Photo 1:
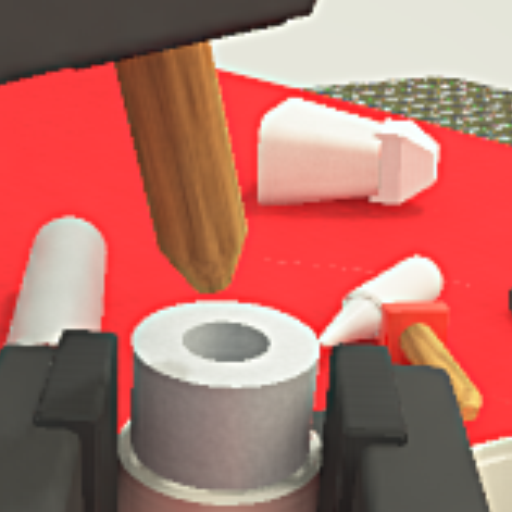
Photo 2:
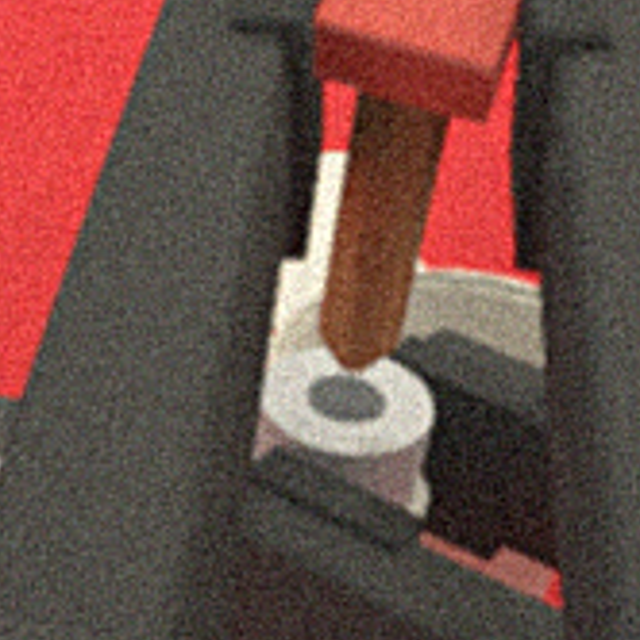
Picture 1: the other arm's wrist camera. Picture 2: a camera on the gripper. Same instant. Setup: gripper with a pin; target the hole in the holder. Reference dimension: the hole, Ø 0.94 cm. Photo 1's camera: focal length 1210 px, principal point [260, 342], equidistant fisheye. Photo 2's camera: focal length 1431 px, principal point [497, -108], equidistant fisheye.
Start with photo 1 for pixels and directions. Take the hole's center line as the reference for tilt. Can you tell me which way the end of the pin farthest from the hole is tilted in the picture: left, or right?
Left
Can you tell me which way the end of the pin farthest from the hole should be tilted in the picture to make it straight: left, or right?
Right
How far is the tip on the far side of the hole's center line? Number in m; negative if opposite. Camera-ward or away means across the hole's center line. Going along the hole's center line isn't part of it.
-0.0009
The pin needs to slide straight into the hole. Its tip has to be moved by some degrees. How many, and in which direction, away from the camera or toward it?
7.4 degrees, toward the camera.
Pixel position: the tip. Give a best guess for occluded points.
[212, 283]
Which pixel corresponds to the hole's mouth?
[226, 341]
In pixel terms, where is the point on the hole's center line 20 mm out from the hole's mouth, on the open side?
[236, 160]
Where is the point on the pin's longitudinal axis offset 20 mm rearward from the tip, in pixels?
[173, 105]
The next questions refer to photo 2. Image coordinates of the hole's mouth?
[346, 398]
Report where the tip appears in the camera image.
[353, 360]
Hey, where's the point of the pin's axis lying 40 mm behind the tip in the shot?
[407, 88]
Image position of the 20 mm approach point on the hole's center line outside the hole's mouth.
[372, 253]
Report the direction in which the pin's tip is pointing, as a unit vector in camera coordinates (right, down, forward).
[-0.19, 0.84, 0.52]
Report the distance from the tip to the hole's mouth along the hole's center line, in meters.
0.0070 m
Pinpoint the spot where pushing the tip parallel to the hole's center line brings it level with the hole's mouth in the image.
[344, 408]
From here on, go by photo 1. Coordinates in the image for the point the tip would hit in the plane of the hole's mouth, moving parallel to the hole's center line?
[209, 344]
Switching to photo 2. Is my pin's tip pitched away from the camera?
Yes.
